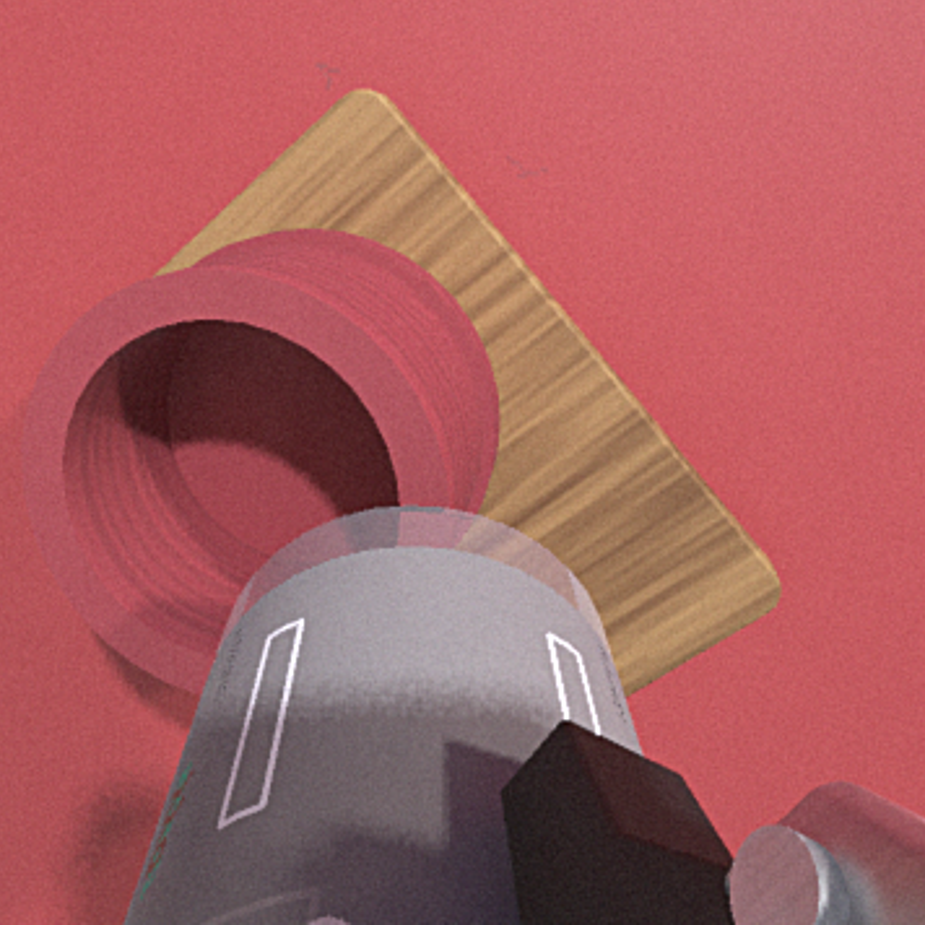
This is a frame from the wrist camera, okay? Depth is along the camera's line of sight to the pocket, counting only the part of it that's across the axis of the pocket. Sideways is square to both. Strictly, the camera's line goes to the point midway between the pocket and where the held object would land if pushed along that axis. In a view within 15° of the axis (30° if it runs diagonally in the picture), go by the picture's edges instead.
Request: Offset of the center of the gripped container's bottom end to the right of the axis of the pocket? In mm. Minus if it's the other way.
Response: 33
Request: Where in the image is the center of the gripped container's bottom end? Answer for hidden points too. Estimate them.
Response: [414, 665]
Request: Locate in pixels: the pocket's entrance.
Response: [224, 496]
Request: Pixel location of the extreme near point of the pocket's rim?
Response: [312, 352]
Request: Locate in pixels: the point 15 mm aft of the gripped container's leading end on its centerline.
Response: [413, 764]
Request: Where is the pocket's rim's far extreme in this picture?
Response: [145, 624]
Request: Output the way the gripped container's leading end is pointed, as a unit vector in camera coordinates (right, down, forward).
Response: [0.01, -0.30, 0.95]
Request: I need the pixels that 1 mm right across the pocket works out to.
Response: 7.2
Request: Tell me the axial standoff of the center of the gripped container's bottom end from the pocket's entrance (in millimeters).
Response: 8
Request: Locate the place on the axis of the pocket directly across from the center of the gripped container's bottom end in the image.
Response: [196, 522]
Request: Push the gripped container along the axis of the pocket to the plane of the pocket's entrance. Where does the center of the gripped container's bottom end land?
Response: [427, 628]
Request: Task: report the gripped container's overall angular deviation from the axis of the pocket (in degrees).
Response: 14
